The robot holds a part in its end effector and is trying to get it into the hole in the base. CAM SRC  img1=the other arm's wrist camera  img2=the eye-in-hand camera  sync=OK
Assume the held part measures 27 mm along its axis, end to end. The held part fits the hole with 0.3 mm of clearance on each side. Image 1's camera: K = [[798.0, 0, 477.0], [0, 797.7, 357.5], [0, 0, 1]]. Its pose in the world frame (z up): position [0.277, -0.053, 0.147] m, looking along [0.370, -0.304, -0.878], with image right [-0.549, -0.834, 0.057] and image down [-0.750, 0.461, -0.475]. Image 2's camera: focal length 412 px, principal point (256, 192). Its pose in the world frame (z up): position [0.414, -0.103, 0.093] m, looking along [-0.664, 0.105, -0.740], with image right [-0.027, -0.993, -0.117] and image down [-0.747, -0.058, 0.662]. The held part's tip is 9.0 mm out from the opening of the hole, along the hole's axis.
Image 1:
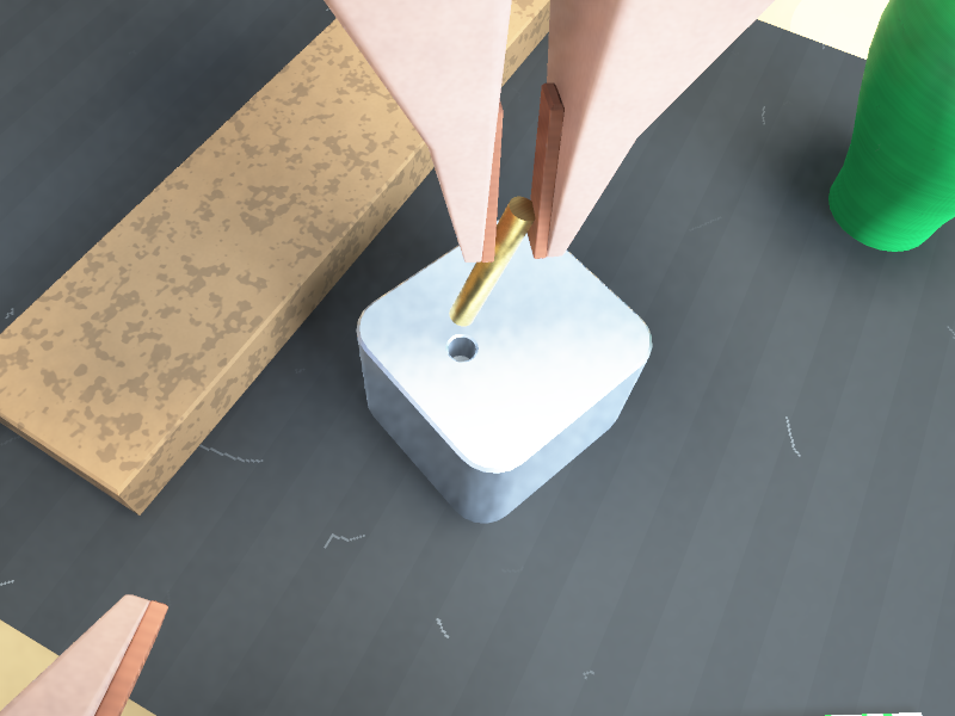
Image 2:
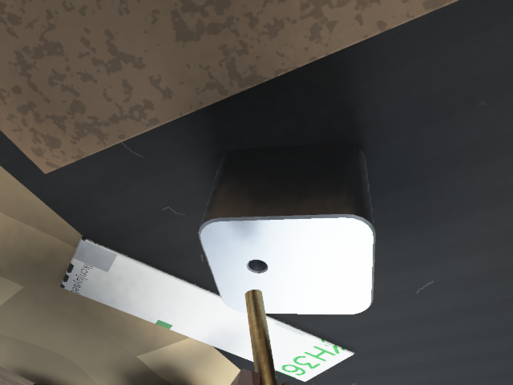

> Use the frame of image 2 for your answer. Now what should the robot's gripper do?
Swing the part's rear end 15° to the left and 5° toward the viewer, pivoting on its leading end. Shift the part 1 mm away from the viewer. Then slide it straight in.
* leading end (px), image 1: (461, 315)
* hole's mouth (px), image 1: (462, 348)
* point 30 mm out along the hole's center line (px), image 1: (470, 242)
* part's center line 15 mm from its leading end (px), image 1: (493, 261)
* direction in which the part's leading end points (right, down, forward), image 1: [-0.33, 0.49, 0.81]
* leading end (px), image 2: (253, 293)
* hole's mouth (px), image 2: (257, 266)
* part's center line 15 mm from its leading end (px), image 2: (262, 357)
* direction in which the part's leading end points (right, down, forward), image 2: [-0.14, -0.73, 0.66]
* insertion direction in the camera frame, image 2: [0.12, -0.66, 0.74]
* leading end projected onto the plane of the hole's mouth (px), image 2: (257, 263)
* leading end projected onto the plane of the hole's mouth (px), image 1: (459, 342)
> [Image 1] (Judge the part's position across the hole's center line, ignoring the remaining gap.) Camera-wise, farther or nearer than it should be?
Farther
